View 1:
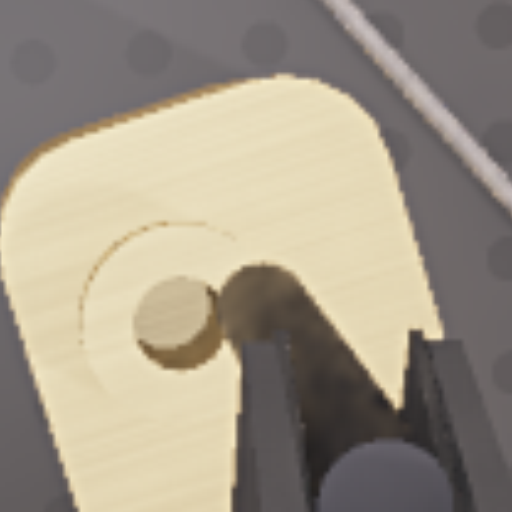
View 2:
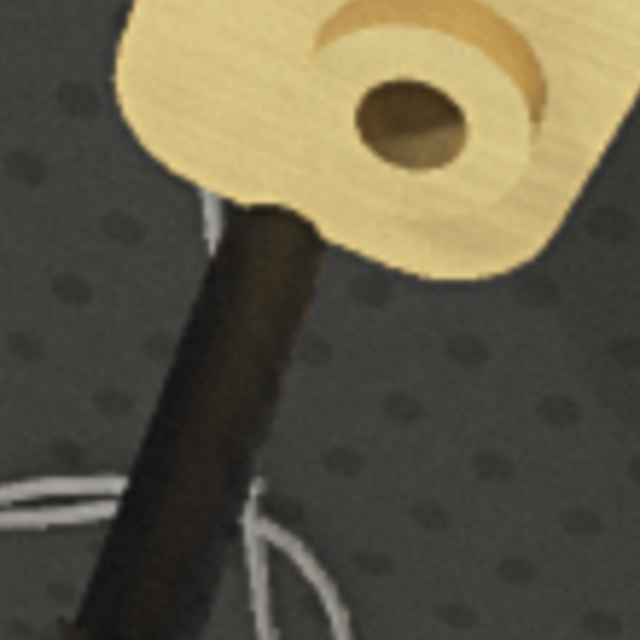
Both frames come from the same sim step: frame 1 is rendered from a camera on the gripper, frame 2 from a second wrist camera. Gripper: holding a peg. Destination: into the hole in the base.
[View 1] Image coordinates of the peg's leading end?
(262, 307)
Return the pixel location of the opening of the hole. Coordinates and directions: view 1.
(180, 323)
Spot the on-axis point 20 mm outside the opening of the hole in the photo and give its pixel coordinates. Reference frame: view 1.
(197, 344)
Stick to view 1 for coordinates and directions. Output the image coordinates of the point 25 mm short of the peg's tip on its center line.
(296, 363)
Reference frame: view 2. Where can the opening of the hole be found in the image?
(411, 125)
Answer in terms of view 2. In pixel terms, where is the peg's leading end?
(273, 247)
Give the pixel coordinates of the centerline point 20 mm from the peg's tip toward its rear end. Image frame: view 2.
(210, 425)
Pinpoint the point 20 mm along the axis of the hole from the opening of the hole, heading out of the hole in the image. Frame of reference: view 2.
(348, 299)
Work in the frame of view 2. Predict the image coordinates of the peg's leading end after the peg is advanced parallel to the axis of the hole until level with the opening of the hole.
(330, 102)
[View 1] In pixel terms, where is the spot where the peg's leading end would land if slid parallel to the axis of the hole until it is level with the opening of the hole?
(243, 292)
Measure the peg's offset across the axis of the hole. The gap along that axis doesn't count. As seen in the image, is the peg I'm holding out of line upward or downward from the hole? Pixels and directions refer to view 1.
upward
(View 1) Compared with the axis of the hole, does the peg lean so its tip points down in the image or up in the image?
Up
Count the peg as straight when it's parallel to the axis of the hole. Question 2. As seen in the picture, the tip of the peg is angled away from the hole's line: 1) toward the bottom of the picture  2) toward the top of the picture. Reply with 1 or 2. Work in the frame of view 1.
2
